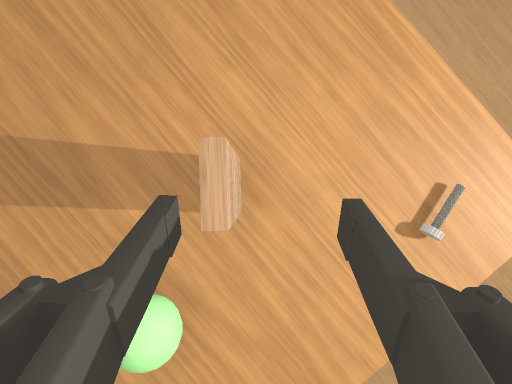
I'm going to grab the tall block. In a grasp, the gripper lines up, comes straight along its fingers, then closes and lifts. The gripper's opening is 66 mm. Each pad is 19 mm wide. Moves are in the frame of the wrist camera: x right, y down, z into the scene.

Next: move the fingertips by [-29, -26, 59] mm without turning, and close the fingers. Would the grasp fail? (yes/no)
no

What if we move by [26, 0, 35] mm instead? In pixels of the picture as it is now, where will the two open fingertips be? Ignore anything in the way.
[245, 210] and [370, 212]
